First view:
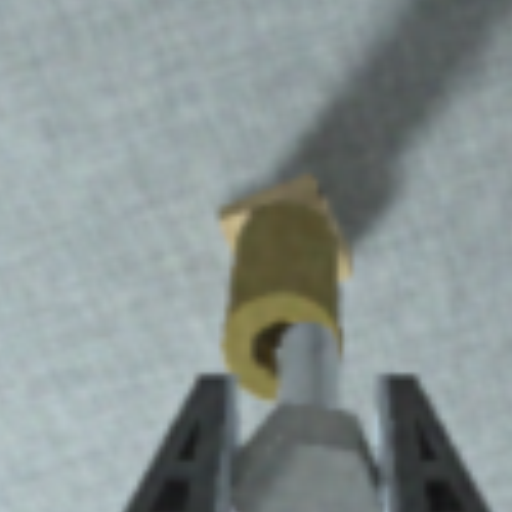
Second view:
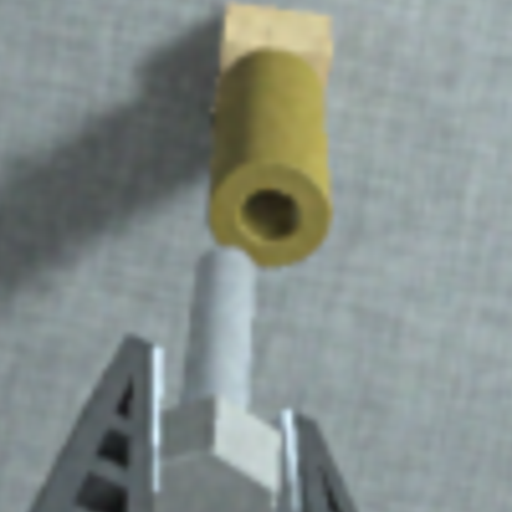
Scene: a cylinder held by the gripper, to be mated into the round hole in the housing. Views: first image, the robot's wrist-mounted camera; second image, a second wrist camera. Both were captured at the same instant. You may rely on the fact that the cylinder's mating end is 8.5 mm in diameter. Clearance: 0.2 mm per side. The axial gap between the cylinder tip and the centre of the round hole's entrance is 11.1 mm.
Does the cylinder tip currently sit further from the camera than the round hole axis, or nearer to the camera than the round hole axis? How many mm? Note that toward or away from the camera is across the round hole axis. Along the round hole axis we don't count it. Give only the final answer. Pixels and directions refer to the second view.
2.7 mm further

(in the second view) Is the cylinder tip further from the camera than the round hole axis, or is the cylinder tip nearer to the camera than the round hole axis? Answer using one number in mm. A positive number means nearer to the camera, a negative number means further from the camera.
-2.7
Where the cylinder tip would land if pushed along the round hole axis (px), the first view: (309, 316)
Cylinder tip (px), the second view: (225, 271)
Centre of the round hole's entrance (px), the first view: (281, 348)

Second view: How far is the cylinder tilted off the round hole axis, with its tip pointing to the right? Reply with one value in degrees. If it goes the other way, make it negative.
1
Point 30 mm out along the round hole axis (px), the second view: (268, 338)
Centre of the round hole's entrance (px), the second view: (269, 216)

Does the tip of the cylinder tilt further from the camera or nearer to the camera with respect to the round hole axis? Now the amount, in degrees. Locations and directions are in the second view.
3° nearer

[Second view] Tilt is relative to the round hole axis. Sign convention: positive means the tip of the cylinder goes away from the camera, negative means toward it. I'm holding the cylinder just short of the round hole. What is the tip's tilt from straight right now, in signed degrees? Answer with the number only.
-3
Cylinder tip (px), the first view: (309, 349)
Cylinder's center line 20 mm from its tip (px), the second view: (216, 364)
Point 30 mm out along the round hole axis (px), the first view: (277, 449)
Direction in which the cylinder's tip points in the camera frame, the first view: [0.01, -0.14, 0.99]
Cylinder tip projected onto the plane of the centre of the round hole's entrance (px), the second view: (227, 230)
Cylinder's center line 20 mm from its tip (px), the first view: (308, 409)

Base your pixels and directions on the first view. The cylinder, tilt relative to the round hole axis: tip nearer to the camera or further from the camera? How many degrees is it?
3° further

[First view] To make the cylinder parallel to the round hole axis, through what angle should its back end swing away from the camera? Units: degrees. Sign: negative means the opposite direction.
3
